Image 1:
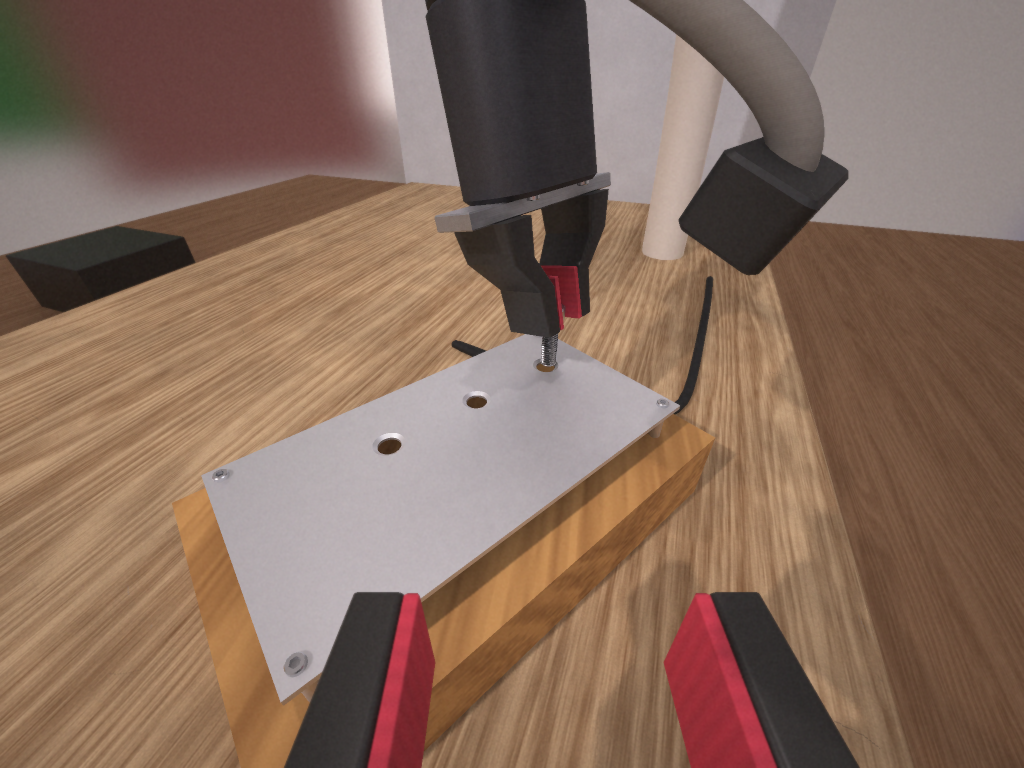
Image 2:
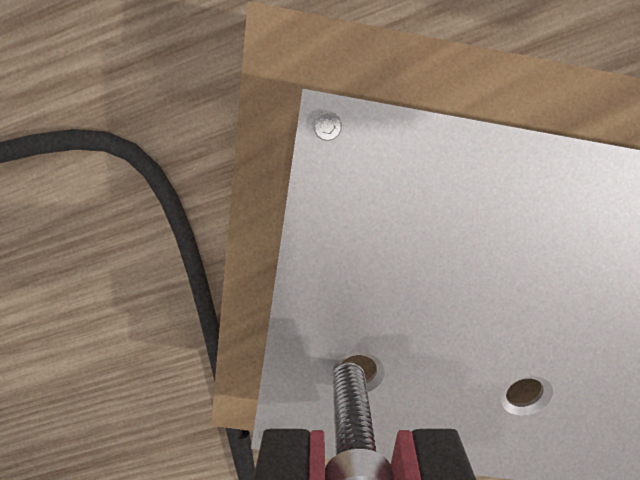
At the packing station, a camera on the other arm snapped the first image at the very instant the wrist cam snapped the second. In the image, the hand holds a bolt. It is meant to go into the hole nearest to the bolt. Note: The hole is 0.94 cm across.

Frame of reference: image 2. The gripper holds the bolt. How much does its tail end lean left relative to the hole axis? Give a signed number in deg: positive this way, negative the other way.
0

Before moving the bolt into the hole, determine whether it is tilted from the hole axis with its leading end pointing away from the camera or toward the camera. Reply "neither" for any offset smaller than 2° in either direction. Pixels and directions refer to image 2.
neither
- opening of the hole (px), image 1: (545, 365)
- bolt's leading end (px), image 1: (548, 362)
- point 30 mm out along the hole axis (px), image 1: (548, 310)
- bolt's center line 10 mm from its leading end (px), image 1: (549, 345)
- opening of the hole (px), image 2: (358, 373)
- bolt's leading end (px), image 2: (348, 374)
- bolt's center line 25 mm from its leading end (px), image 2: (357, 470)
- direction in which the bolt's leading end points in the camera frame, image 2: [0.00, -0.38, 0.93]
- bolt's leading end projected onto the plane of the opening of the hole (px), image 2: (348, 374)
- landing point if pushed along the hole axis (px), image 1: (548, 362)
